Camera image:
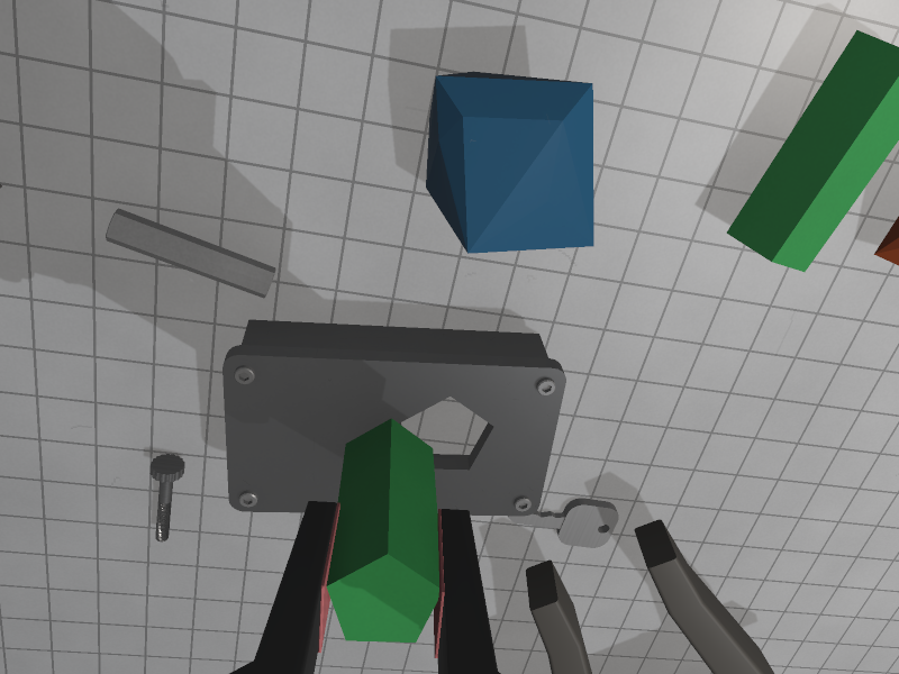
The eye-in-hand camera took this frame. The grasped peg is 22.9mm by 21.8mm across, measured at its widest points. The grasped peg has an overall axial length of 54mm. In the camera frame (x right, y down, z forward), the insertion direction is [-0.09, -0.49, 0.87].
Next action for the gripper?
Tilt the grasped peg's back end 8.0° away from the camera, pivoting on its leading end. Move the grasped peg 15.7 mm right and 1.3 mm away from the camera. Then guide it straight in.
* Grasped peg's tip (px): (388, 458)
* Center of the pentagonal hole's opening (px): (445, 437)
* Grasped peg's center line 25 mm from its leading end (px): (386, 514)
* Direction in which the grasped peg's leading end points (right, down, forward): [-0.06, -0.37, 0.93]
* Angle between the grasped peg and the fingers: 3.1°
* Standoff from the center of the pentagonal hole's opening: 8.2 mm
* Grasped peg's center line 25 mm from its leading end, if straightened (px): (390, 526)
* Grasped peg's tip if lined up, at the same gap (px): (447, 456)
